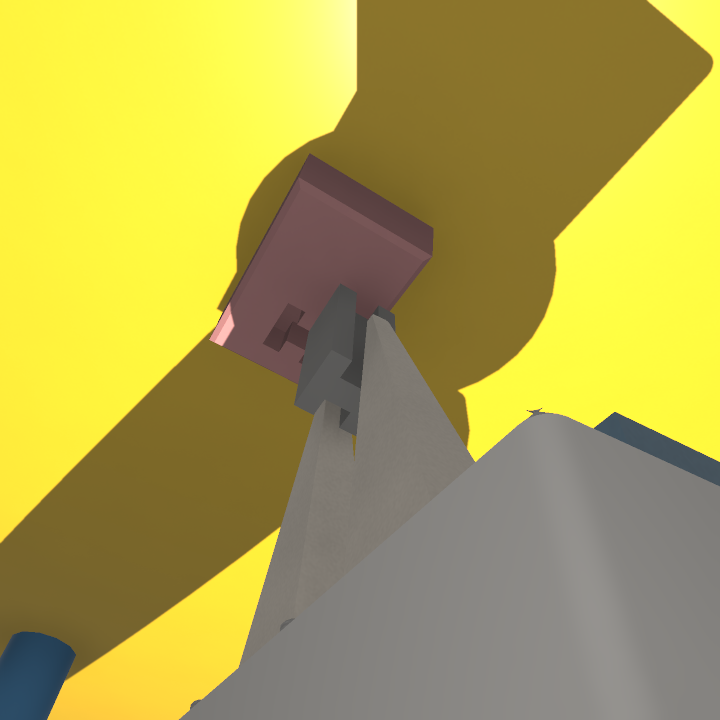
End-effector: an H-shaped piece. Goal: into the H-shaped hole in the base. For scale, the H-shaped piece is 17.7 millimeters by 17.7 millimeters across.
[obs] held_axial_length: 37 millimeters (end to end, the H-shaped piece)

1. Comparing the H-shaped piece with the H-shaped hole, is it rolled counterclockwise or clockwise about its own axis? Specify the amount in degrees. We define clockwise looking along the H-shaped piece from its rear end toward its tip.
clockwise, 1°
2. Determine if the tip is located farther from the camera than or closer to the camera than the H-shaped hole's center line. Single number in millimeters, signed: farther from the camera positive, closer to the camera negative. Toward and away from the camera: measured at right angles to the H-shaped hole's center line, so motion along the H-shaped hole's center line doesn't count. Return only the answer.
-12
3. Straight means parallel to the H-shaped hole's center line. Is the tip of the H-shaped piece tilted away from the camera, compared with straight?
Yes
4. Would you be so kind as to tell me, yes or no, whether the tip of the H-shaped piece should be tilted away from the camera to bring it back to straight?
No
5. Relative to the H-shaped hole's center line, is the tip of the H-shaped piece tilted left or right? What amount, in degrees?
left, 3°
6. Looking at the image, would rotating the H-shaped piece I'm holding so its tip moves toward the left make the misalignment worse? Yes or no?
Yes
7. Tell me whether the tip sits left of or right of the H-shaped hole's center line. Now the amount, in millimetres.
right, 13 mm
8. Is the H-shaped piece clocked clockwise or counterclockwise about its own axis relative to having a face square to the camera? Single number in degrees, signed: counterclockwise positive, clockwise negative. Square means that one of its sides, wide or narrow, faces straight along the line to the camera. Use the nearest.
-27
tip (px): (351, 323)
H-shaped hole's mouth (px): (301, 337)
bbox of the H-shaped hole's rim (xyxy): [263, 306, 341, 367]
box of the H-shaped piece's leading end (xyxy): [309, 286, 393, 357]
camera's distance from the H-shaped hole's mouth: 18.8 cm
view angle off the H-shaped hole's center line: 39°
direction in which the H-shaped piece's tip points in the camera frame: [0.03, -0.51, 0.86]
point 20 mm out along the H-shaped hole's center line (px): (288, 381)
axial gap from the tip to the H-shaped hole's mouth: 4 mm
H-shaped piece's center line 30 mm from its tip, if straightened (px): (336, 394)
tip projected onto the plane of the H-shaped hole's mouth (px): (352, 315)
